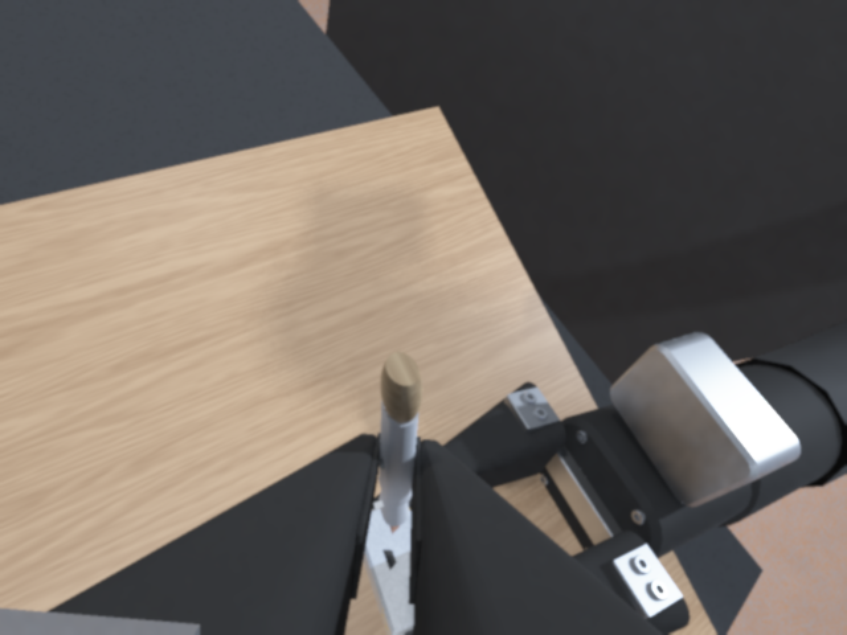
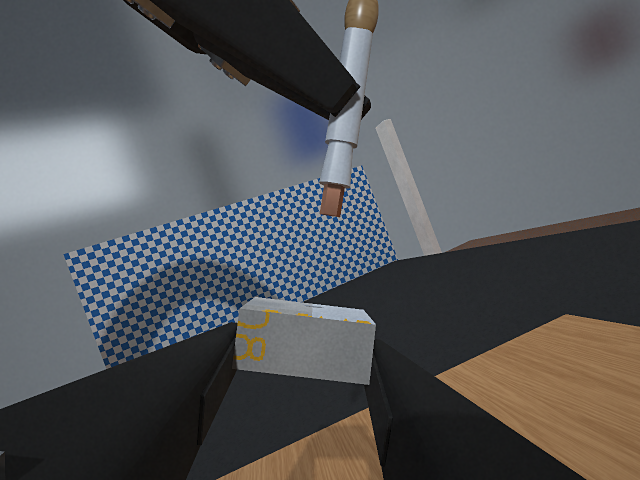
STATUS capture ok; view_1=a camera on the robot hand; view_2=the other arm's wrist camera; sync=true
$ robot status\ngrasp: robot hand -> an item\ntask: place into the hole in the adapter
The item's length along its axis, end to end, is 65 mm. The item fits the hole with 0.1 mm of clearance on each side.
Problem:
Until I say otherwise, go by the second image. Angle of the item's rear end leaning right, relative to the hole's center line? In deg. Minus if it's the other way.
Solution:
2
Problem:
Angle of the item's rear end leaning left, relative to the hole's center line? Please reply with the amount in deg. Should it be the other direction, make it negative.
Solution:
-2
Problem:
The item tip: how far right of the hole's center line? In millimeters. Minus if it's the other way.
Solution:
1.6
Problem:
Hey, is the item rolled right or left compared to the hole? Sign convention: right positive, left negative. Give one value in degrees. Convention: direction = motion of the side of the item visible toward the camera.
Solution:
-1
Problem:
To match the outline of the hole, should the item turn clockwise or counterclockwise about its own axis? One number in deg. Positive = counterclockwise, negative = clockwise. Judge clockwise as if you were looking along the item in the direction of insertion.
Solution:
1
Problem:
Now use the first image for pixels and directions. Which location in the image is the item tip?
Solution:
[392, 521]
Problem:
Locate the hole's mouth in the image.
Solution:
[390, 558]
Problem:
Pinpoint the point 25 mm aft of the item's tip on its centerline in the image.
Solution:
[395, 478]
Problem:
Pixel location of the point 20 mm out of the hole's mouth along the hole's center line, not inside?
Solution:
[392, 536]
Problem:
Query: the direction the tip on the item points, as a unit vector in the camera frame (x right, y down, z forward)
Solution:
[-0.07, 0.70, 0.71]
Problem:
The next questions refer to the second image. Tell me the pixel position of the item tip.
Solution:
[329, 215]
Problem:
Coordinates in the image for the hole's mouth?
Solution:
[313, 306]
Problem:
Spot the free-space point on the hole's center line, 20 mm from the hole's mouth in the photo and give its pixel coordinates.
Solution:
[321, 236]
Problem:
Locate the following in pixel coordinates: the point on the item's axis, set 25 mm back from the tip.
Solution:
[343, 130]
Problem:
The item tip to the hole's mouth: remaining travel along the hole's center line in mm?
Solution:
26.2 mm
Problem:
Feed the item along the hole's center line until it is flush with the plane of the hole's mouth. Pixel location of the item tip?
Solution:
[318, 307]
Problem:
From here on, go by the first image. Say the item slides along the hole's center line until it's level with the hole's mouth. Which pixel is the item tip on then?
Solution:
[389, 552]
